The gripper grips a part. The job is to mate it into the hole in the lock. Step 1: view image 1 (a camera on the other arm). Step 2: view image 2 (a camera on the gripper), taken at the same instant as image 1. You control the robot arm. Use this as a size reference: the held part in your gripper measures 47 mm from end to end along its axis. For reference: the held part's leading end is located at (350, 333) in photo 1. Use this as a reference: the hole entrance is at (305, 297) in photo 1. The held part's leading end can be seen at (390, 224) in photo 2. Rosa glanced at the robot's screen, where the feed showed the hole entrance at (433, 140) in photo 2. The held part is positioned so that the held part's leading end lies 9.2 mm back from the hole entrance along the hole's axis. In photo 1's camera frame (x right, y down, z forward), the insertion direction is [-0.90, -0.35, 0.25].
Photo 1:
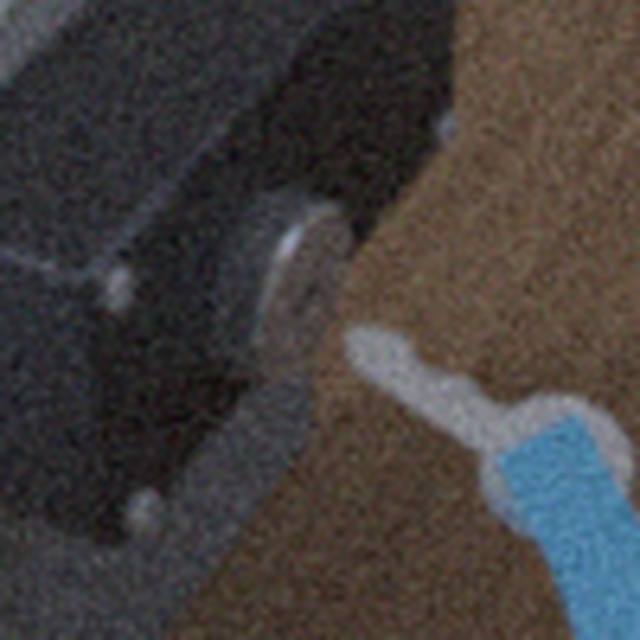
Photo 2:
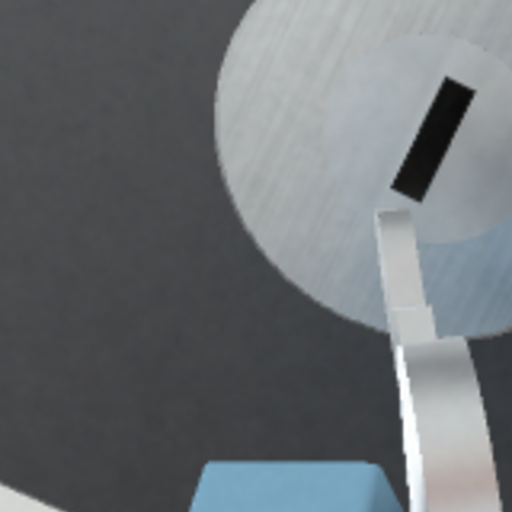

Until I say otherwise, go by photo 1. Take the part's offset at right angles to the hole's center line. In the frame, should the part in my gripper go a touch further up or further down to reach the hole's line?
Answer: up
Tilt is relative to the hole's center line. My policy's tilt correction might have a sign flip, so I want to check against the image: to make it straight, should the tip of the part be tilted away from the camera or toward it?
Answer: The tip should be tilted away from the camera.
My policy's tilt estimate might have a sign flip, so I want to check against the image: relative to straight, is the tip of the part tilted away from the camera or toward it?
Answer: The tip is tilted toward the camera.
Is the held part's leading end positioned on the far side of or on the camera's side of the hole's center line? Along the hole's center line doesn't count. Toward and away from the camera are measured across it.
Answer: Camera's side
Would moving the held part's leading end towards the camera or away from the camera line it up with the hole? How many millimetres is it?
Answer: 1.8 mm away
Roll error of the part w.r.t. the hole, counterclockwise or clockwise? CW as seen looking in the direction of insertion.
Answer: Counterclockwise
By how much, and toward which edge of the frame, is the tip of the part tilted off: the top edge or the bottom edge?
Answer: 14° toward the top edge
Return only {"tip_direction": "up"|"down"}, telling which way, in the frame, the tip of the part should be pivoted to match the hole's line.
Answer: {"tip_direction": "down"}
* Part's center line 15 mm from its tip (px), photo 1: (435, 390)
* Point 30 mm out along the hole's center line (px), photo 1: (488, 364)
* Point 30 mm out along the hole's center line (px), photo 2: (324, 289)
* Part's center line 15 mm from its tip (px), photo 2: (414, 346)
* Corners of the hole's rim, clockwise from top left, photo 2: (445, 75), (476, 91), (421, 203), (389, 188)
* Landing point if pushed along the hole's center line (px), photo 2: (419, 183)
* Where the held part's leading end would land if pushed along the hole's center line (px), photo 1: (295, 312)
